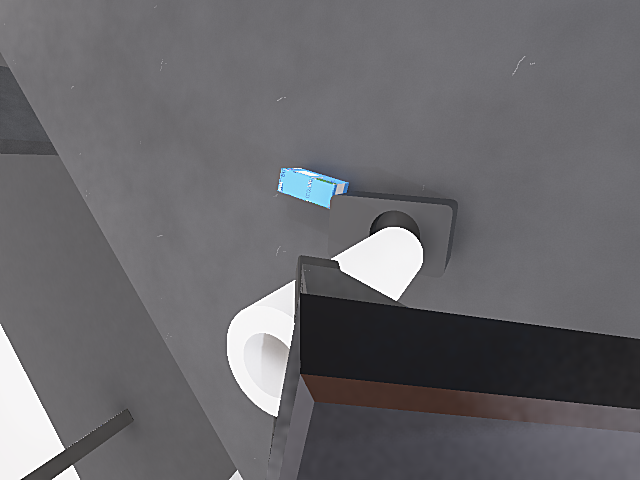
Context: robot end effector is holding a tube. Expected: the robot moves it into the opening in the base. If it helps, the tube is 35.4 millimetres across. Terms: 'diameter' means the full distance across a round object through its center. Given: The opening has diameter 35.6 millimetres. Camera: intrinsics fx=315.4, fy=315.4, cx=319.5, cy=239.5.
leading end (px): x=394, y=254
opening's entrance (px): x=393, y=235
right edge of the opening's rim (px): x=420, y=238
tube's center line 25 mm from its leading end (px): x=382, y=264
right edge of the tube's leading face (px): x=423, y=257
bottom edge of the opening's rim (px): x=392, y=260
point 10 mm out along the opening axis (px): x=390, y=238
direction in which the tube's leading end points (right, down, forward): [0.47, -0.20, 0.86]
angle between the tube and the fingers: 32°
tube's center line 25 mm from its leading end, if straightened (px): x=383, y=264
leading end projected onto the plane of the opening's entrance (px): x=401, y=247
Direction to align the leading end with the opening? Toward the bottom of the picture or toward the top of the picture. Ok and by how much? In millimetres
7.7 mm up
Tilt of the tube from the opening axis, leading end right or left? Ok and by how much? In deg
1° right
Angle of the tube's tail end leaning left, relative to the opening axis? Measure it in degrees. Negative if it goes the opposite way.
1
